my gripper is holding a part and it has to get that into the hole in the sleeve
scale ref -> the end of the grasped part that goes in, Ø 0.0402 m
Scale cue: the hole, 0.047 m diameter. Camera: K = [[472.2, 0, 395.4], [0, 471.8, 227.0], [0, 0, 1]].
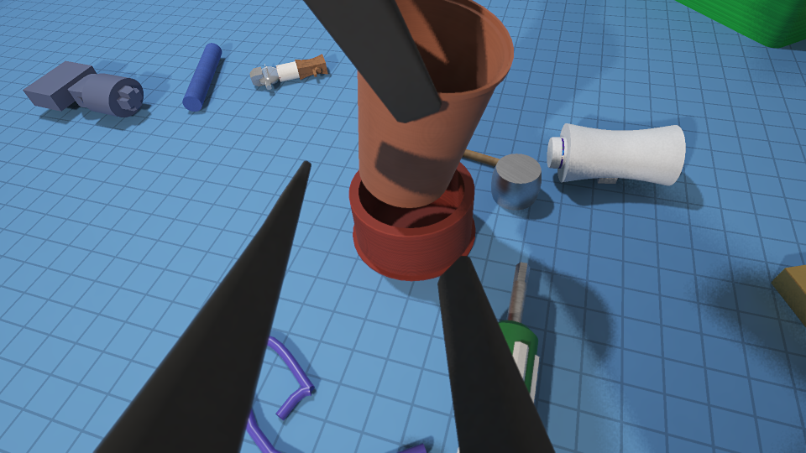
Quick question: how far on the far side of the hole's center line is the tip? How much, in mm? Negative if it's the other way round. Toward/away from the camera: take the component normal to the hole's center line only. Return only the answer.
4.0
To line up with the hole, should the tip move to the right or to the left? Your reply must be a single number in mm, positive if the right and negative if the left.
2.3
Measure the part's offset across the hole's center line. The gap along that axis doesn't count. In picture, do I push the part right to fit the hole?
Yes
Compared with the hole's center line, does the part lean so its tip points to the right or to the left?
left
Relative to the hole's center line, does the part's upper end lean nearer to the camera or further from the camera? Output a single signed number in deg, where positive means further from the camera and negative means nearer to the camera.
-10
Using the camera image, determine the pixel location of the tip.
[404, 169]
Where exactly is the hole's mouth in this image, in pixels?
[411, 187]
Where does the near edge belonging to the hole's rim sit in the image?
[414, 228]
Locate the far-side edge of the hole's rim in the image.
[408, 152]
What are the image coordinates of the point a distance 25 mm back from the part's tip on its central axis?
[413, 130]
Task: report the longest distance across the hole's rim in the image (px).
106
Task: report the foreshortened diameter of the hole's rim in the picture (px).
75
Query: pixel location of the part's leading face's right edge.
[449, 171]
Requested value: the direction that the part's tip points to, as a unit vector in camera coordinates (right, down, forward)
[-0.12, 0.51, 0.85]
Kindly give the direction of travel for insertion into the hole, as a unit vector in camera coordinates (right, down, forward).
[0.07, 0.65, 0.76]
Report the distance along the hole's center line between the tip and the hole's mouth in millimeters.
7.5 mm
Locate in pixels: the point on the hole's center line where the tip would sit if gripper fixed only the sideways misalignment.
[410, 175]
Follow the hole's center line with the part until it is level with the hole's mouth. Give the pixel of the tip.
[405, 181]
